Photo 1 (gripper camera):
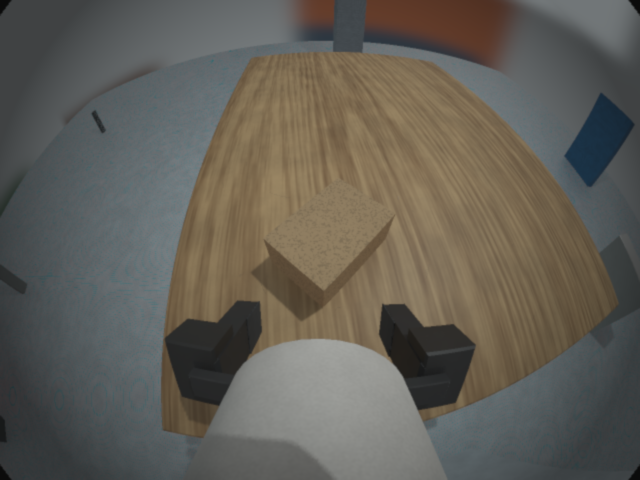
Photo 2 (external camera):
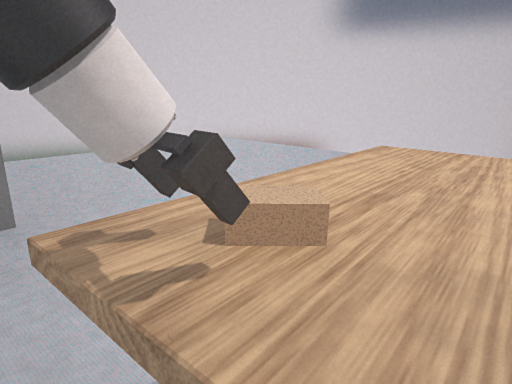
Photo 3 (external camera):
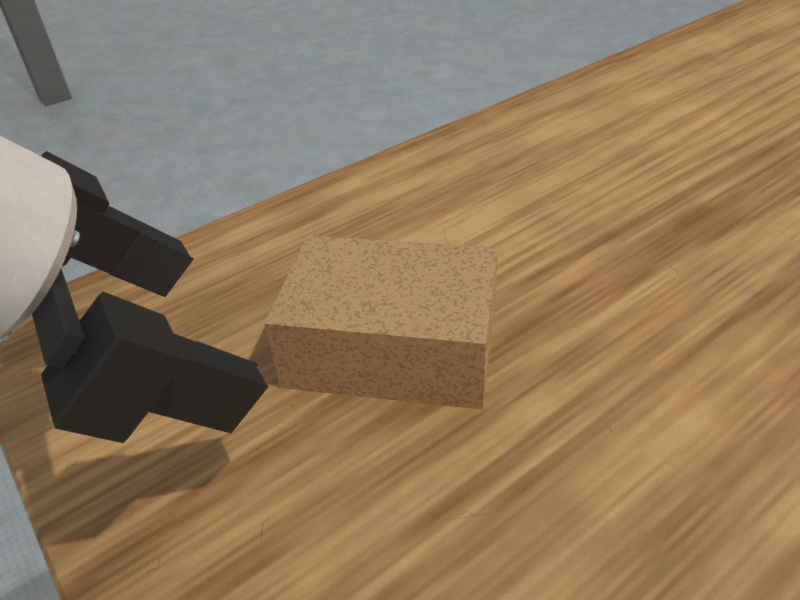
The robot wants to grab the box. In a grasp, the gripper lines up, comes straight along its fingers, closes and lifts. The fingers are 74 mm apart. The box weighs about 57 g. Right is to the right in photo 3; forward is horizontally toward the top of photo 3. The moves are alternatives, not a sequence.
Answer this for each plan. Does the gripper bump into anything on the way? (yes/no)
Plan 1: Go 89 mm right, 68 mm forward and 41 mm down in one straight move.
yes
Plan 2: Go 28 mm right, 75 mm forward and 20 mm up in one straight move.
no
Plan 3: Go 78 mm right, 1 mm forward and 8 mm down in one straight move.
yes
